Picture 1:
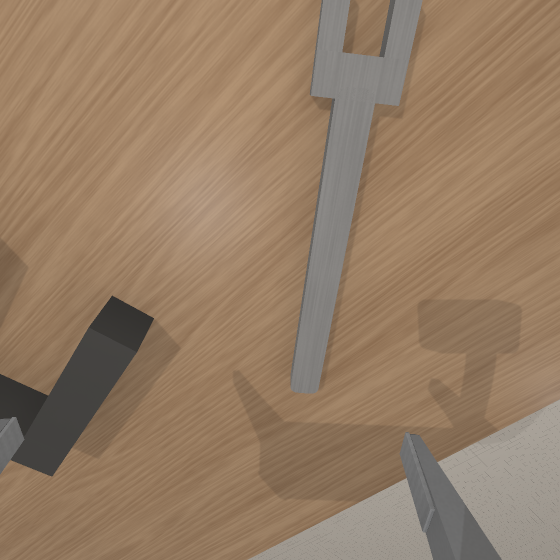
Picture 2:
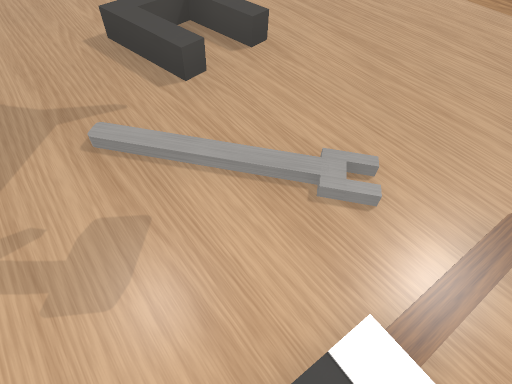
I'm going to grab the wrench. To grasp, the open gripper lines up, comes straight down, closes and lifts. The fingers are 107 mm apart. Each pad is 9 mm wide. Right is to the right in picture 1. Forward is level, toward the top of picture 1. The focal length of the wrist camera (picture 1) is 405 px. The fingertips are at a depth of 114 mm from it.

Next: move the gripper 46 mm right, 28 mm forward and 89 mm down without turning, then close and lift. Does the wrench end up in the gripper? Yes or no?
No
